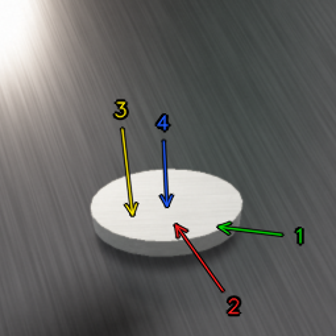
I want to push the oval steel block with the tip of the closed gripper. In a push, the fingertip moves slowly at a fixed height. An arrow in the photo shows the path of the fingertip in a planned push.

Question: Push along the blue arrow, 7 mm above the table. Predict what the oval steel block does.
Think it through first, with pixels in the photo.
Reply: The push goes from (163, 141) to (167, 206).
In the photo, it goes mostly down.
The center of mass is at (166, 212).
The push's line passes through the center of mass.
Pushing down, through the center of mass, slides it with almost no turn.
Answer: It slides along with almost no turn.
